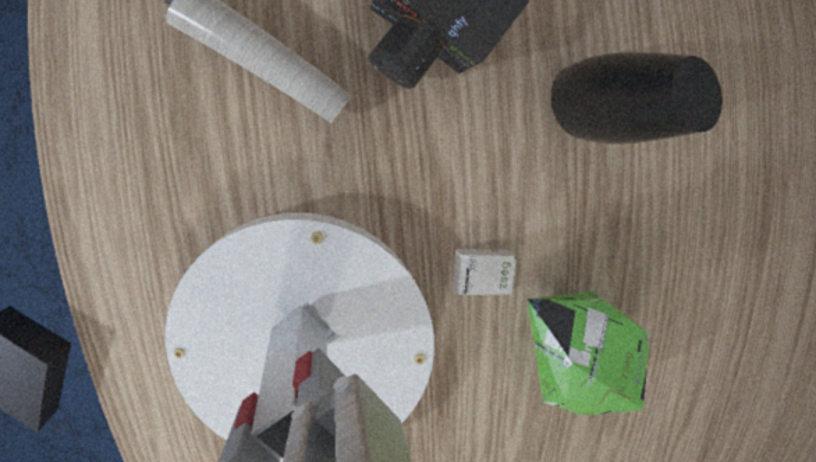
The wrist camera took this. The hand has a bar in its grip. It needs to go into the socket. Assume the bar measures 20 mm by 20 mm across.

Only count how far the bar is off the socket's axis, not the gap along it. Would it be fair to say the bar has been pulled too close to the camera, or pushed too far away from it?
pulled
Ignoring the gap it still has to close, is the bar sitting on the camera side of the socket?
Yes
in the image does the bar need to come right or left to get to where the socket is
right
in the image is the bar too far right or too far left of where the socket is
too far left
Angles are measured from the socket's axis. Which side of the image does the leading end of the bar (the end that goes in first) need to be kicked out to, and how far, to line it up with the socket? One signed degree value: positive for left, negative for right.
-2°
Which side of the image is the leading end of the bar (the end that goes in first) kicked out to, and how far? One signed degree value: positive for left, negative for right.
2°
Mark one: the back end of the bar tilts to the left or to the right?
right
